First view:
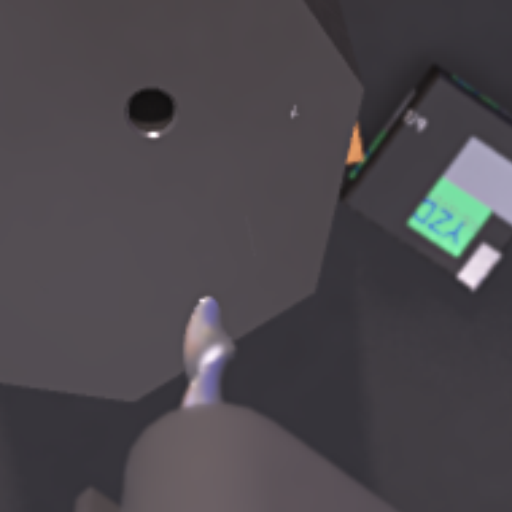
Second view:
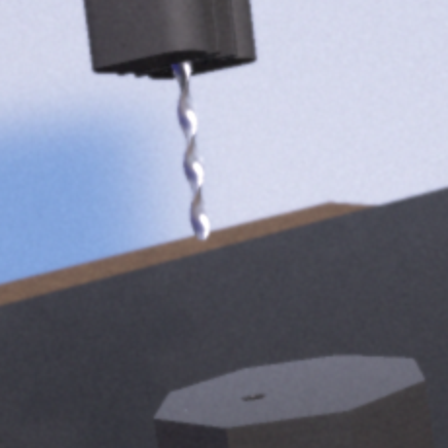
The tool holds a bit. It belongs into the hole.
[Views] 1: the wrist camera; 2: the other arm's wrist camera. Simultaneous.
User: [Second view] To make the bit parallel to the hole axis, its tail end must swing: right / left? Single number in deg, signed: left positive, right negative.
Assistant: +2
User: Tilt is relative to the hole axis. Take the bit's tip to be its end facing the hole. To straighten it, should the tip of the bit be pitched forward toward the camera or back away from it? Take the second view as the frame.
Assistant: The tip should be pitched back away from the camera.
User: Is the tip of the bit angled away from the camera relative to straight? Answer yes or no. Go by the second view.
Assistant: no
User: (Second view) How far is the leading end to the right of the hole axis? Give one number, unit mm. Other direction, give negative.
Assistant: -4.8
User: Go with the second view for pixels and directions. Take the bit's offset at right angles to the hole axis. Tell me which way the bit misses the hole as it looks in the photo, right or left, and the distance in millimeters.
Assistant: Left, 4.8 millimeters
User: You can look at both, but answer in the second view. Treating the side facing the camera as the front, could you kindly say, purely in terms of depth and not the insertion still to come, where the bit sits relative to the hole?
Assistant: Behind it
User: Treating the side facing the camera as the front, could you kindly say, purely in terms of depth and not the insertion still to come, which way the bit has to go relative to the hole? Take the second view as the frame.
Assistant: Toward the front
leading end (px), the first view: [210, 318]
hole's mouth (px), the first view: [151, 112]
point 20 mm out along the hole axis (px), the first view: [149, 209]
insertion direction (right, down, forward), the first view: [-0.06, -0.42, 0.91]
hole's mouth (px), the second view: [253, 397]
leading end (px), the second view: [202, 239]
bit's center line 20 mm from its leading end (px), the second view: [189, 131]
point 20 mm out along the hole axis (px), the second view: [237, 291]
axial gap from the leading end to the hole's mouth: 30.3 mm
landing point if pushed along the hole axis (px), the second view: [227, 397]
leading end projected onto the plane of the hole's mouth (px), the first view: [202, 153]
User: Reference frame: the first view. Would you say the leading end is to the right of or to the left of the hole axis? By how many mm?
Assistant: 4.5 mm right
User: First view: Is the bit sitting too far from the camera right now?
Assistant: Yes
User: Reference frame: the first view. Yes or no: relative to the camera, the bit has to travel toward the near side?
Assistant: Yes
